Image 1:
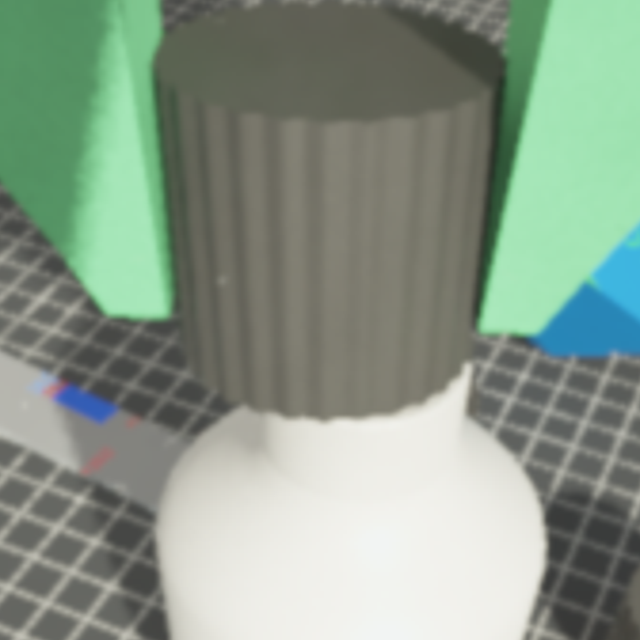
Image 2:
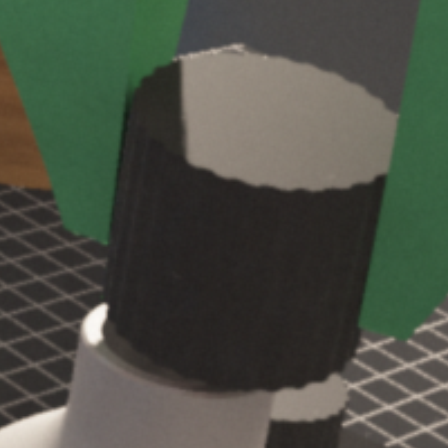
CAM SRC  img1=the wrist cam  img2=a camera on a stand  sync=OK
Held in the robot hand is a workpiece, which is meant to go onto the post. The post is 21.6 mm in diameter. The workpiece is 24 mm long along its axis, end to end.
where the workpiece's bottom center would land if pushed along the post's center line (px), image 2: [223, 343]
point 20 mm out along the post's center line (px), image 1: [377, 157]
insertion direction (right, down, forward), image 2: [-0.11, 0.93, 0.35]
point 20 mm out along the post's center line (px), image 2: [214, 176]
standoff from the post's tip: 4 mm
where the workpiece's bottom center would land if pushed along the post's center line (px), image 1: [326, 371]
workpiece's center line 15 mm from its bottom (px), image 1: [328, 178]
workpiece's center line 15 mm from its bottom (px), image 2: [253, 195]
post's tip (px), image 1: [364, 352]

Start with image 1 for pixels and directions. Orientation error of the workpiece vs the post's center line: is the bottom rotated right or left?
right

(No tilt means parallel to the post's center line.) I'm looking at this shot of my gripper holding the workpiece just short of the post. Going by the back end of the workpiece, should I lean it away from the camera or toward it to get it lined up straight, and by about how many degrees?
Toward the camera, 8°

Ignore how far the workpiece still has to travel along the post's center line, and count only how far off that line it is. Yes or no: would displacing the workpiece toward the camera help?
No
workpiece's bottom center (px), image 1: [327, 339]
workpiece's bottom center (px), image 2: [230, 312]
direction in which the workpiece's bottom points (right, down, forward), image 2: [-0.07, 0.88, 0.47]
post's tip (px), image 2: [181, 343]
